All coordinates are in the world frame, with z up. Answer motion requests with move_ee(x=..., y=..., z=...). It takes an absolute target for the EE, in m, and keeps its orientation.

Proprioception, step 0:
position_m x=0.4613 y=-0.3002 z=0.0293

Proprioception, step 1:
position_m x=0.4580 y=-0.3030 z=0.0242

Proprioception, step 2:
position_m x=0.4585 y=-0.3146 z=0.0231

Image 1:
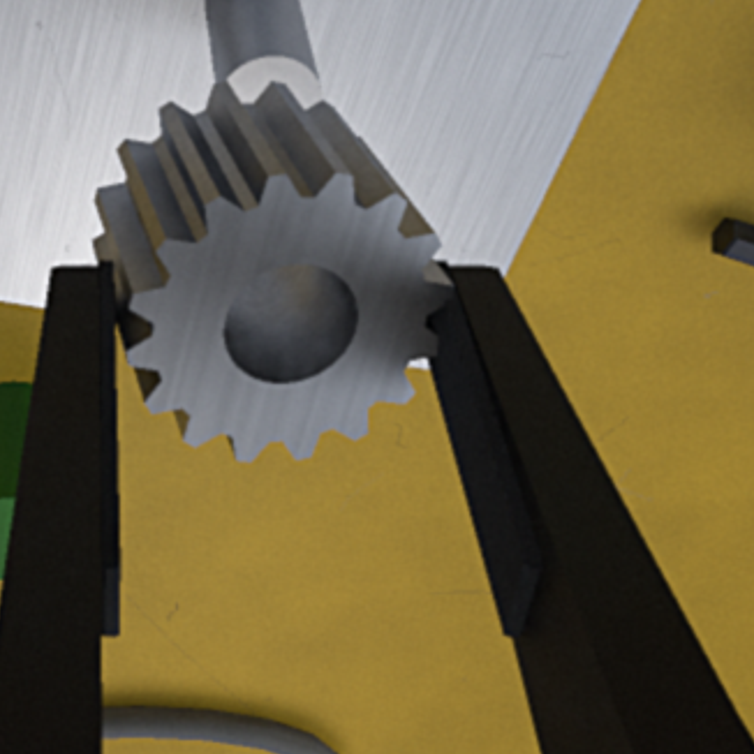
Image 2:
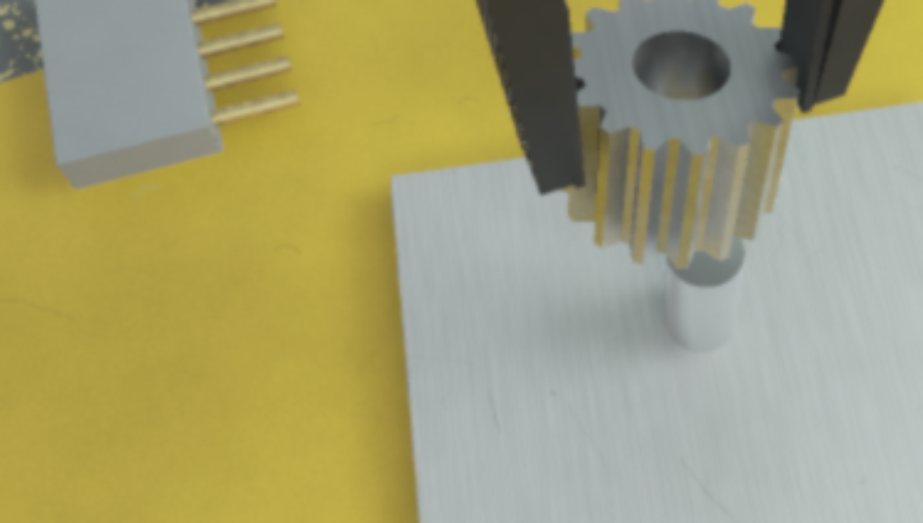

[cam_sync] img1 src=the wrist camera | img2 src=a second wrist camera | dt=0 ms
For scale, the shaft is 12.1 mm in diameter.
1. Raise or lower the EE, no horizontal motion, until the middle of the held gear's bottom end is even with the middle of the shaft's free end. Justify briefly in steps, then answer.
Now at x=0.4585 y=-0.3146 z=0.0231
Move by x=0.0000 y=0.0000 z=-0.0243
x: 0.4585 + 0.0000 = 0.4585
y: -0.3146 + 0.0000 = -0.3146
z: 0.0231 - 0.0243 = -0.0012
=> move_ee(x=0.4585, y=-0.3146, z=-0.0012)

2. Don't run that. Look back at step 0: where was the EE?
x=0.4613 y=-0.3002 z=0.0293
